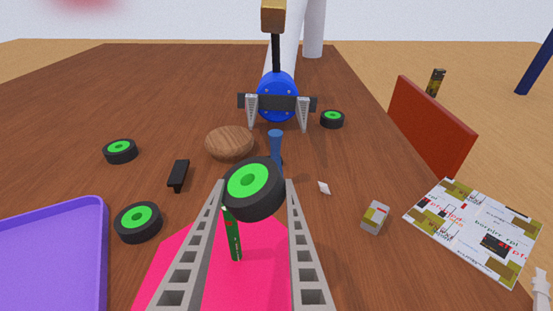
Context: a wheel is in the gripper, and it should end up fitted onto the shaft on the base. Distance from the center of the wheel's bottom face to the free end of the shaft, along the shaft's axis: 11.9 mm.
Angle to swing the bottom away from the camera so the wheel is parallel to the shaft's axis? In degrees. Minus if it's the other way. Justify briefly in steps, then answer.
Bottom at (258, 196)
10 mm back along its center line: (252, 186)
If it were straight, that would be at (257, 185)
The difference has a component of 0.1 px closer to the camera
At about 1.07 px/mm, that's 0.1 / 1.07 = 0.1 mm
Its top leans asin(0.1 / 10) = 1° that way, so its bottom points farther from the camera
=> -1
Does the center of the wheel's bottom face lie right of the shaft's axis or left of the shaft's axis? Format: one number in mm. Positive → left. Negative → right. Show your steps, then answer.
Bottom at (258, 196), shaft at (228, 205)
Gap along the axis ≈ 11.9 mm
Pushed straight on, it lands at (258, 208)
Its miss has a component of 30.2 px right
Scale that way ≈ 1.43 px/mm
Offset = 30.2 / 1.43 = 21.1 mm
=> -21.1
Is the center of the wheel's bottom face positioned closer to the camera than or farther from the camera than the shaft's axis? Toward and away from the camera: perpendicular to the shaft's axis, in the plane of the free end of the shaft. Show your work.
Bottom at (258, 196), shaft at (228, 205)
Gap along the axis ≈ 11.9 mm
Pushed straight on, it lands at (258, 208)
Its miss has a component of 7.1 px closer to the camera
Scale that way ≈ 1.07 px/mm
Offset = 7.1 / 1.07 = 6.6 mm
=> Closer
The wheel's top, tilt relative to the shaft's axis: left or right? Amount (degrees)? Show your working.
Bottom at (258, 196)
10 mm back along its center line: (252, 186)
If it were straight, that would be at (257, 185)
The difference has a component of 5.4 px left
At about 1.54 px/mm, that's 5.4 / 1.54 = 3.5 mm
Its top leans asin(3.5 / 10) = 20° that way, so its bottom points right
=> 20° left
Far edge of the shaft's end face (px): (227, 200)
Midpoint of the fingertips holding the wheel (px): (255, 181)
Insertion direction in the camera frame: [0.00, 0.80, 0.60]
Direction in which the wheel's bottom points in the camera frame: [0.34, 0.70, 0.62]
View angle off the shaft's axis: 43°
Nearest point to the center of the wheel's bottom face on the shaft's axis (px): (226, 193)
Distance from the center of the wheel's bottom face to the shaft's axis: 22.1 mm
